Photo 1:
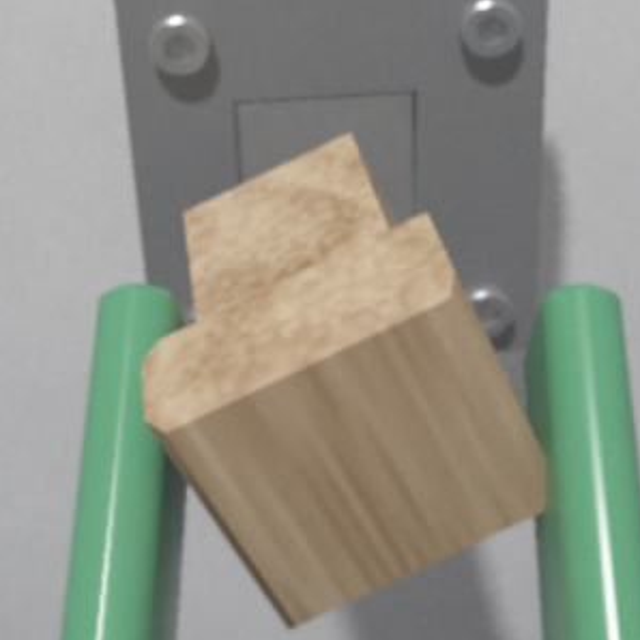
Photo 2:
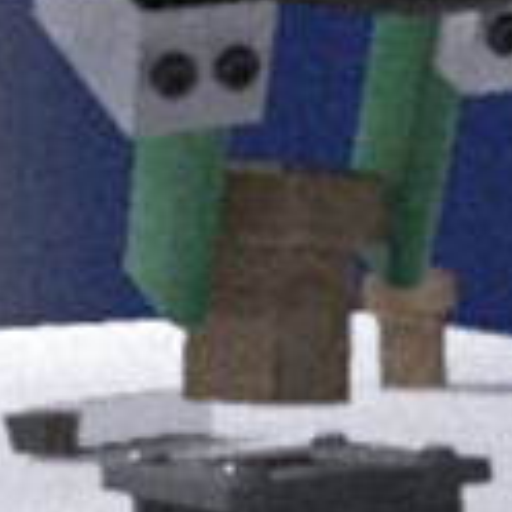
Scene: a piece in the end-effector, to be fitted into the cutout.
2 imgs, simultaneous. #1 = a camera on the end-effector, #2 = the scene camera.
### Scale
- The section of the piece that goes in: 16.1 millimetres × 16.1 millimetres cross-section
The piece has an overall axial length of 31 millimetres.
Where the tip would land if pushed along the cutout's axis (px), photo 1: [301, 198]
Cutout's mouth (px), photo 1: [330, 179]
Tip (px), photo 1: [305, 242]
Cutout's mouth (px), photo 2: [282, 461]

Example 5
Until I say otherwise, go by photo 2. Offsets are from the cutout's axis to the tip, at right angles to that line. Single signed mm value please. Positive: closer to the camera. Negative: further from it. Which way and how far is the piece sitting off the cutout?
3

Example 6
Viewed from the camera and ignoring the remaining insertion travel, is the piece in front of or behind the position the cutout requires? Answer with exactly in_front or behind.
in_front
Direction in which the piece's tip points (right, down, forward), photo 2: [-0.03, 0.99, 0.12]
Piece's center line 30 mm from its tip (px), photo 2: [272, 176]
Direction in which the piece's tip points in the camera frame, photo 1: [-0.18, -0.43, 0.88]
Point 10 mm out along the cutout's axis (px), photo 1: [337, 231]
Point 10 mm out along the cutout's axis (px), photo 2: [278, 388]
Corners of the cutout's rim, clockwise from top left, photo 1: [236, 105], [416, 94], [417, 249], [247, 261]
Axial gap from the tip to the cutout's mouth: 8 mm

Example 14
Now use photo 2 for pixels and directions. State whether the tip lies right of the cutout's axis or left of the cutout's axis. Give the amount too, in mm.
Left, 2 mm

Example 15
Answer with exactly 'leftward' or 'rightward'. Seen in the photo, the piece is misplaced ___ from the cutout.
leftward

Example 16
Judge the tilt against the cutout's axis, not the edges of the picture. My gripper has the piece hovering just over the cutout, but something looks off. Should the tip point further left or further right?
Further right.

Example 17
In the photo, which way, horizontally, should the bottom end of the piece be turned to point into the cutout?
Right
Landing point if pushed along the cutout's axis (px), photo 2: [270, 464]

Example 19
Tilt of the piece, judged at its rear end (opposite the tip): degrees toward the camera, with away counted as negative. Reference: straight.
-2°
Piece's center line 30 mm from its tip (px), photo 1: [366, 461]

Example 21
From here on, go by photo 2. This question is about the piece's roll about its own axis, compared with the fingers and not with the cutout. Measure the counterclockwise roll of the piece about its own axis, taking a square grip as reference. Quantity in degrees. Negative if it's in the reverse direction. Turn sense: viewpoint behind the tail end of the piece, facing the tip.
+24

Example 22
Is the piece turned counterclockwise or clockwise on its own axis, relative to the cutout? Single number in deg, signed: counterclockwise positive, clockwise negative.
+22

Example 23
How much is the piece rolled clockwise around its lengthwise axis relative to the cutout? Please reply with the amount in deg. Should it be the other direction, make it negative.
-22
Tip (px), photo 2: [266, 403]

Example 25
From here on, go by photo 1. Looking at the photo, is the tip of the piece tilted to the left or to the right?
To the left.

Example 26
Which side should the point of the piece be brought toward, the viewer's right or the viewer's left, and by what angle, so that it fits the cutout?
The viewer's right, 5°

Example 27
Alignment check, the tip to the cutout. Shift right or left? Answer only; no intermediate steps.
Right

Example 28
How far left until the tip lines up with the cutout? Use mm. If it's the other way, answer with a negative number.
-3

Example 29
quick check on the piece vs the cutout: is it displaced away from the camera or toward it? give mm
away from the camera, 2 mm

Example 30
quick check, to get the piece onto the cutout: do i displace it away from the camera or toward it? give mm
toward the camera, 2 mm
